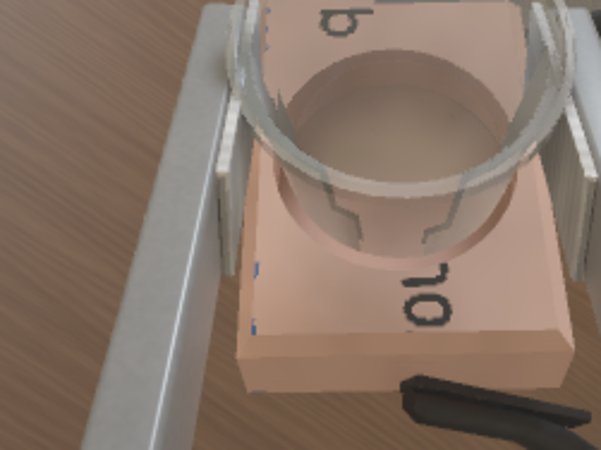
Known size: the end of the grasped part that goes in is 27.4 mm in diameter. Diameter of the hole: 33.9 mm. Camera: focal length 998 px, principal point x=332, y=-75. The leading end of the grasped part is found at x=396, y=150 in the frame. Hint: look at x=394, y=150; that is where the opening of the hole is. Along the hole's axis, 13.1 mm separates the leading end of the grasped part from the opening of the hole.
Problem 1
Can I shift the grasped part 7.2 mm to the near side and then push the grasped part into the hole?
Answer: Not yet. That move goes the wrong way. Shift the grasped part 7.2 mm to the far side. Then push it straight in.
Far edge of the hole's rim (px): x=396, y=49
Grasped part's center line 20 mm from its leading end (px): x=398, y=60
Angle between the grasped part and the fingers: 67.1 degrees
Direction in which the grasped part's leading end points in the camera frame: [0.04, 0.66, 0.75]
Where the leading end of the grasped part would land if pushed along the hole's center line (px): x=395, y=199
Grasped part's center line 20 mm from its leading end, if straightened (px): x=398, y=60
